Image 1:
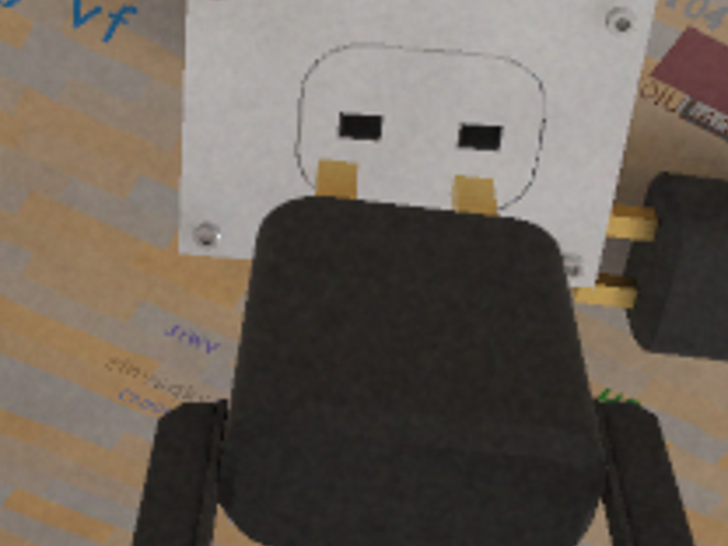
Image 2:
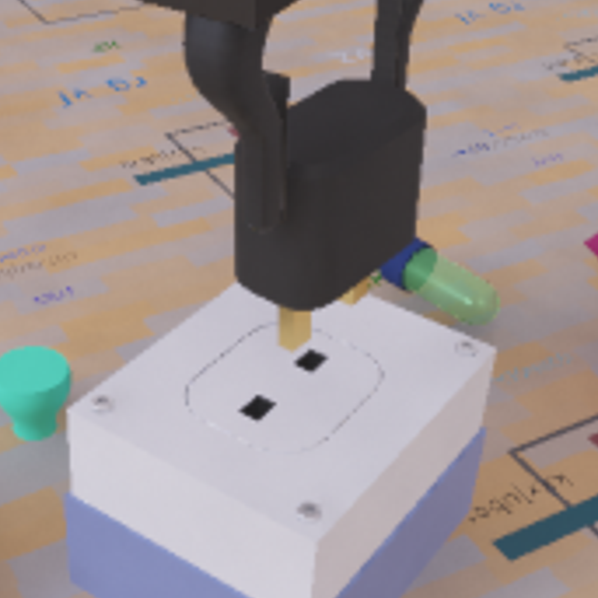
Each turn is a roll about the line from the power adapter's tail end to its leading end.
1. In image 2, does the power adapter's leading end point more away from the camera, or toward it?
Away
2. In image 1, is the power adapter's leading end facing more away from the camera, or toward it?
Away
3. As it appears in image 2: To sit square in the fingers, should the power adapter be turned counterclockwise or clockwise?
Counterclockwise
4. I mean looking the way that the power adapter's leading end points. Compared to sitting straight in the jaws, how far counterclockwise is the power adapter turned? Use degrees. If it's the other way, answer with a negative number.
-7
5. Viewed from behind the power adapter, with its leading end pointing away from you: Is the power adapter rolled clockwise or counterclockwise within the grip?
Clockwise
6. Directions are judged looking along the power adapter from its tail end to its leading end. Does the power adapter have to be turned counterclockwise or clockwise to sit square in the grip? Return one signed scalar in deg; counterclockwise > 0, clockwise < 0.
7
